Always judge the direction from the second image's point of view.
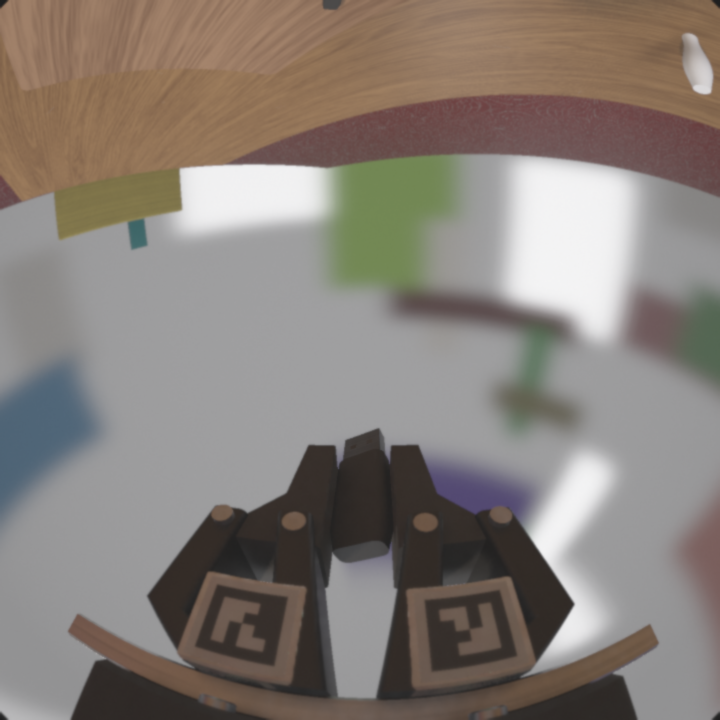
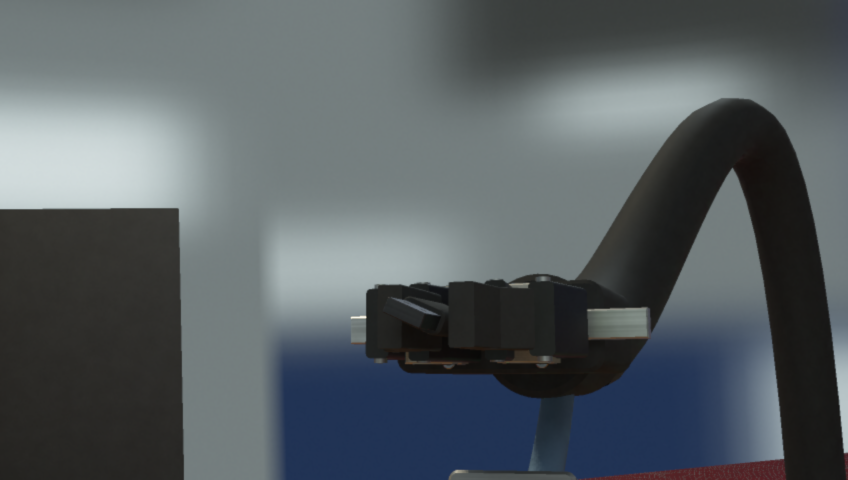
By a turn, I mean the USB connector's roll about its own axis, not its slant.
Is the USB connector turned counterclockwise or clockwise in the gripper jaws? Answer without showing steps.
Clockwise
